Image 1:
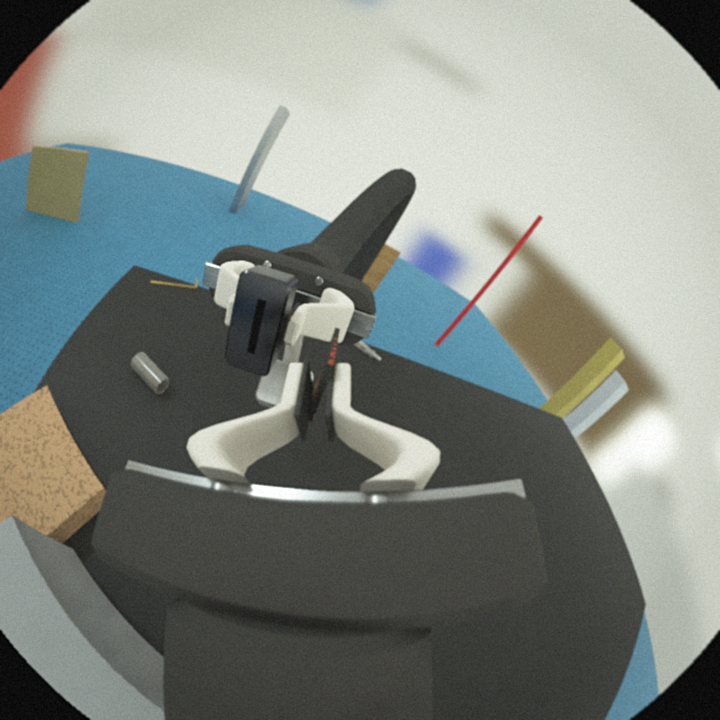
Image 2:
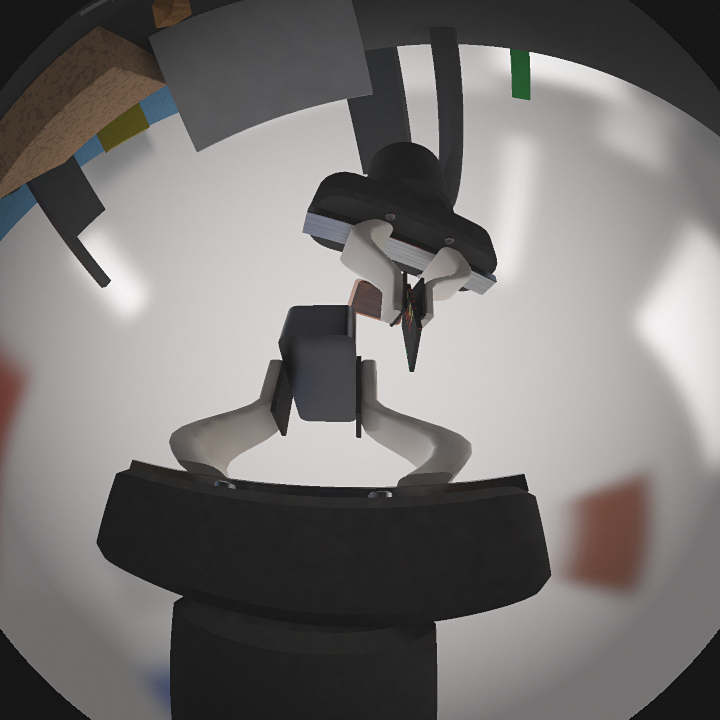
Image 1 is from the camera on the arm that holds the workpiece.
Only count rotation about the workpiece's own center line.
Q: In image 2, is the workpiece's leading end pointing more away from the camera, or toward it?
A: toward
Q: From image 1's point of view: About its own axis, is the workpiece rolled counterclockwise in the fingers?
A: no
